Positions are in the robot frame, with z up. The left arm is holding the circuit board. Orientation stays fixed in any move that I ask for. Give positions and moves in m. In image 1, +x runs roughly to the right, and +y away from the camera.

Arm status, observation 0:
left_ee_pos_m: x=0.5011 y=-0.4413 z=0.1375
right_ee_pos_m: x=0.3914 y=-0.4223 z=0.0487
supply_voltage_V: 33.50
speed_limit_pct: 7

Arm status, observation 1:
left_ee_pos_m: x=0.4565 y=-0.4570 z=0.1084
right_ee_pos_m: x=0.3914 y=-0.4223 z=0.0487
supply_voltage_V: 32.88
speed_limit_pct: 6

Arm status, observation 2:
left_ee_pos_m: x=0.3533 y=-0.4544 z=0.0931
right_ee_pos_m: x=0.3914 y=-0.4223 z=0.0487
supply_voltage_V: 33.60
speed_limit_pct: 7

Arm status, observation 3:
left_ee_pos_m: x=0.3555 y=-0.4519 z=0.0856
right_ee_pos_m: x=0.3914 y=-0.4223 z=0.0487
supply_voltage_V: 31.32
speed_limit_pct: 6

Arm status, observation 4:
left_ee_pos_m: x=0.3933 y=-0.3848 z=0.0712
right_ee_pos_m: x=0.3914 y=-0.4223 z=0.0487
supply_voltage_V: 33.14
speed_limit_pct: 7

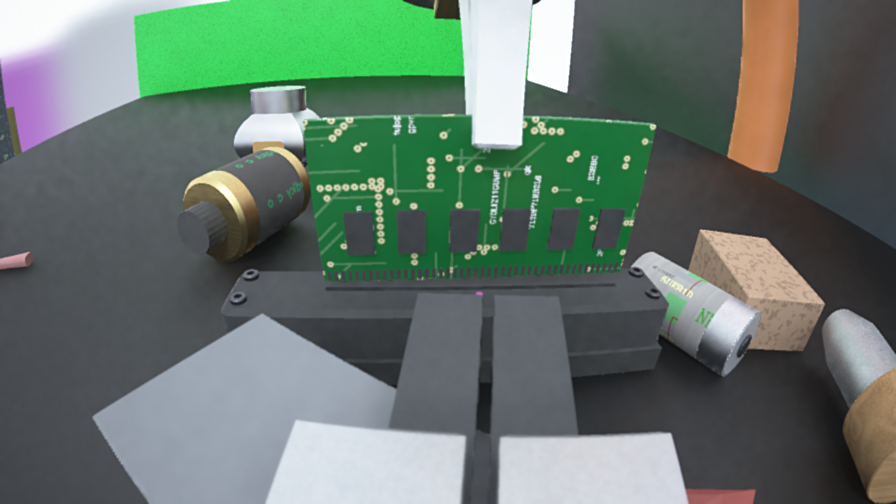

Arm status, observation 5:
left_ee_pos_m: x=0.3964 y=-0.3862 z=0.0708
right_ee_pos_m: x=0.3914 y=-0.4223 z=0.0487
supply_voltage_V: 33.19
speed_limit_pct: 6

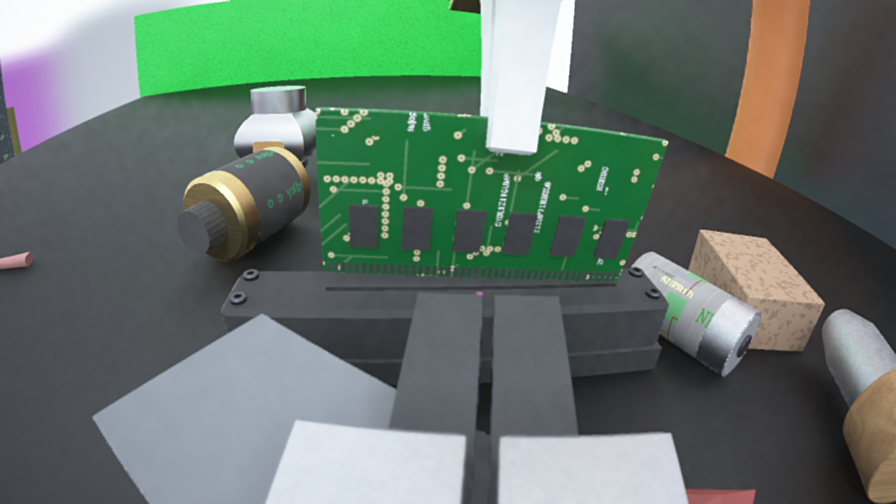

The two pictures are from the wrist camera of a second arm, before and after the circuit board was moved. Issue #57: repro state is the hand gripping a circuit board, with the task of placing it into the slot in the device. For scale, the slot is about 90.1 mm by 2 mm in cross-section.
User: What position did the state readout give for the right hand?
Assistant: x=0.3914 y=-0.4223 z=0.0487
